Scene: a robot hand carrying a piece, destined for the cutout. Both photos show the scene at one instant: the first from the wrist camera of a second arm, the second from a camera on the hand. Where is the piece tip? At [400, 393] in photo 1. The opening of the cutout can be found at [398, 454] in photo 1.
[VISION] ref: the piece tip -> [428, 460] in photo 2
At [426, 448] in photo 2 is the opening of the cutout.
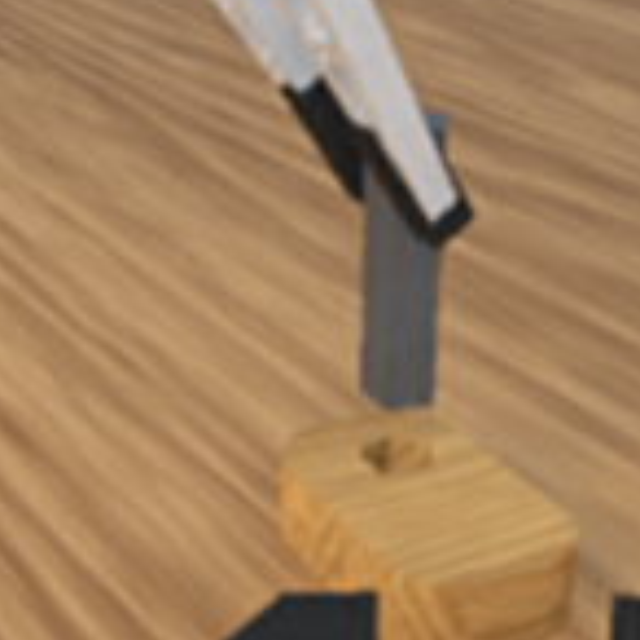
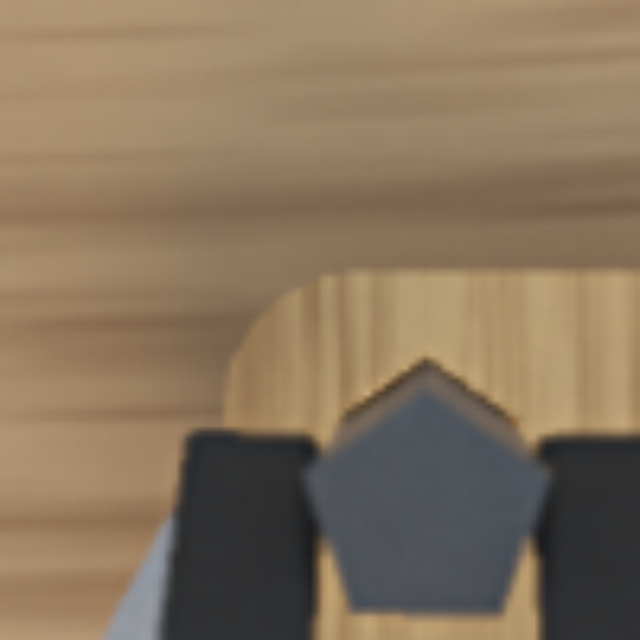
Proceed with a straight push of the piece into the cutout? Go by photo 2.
Yes. It's lined up and straight, so slide it straight in.
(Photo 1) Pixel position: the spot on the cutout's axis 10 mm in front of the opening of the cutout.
[401, 392]
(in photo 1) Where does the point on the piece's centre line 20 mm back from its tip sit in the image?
[405, 261]
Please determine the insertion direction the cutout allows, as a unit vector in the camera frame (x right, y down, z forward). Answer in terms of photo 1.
[-0.03, 0.89, 0.46]
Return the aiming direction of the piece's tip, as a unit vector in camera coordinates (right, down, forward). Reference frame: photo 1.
[-0.02, 0.89, 0.46]
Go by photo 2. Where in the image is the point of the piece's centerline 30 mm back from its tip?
[427, 498]
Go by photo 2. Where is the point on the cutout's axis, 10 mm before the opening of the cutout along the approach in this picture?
[426, 458]
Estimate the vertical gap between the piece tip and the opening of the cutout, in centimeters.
0.99 cm
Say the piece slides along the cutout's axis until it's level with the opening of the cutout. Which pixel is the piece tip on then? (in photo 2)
[428, 450]
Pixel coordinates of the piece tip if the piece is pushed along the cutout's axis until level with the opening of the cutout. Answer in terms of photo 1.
[398, 455]
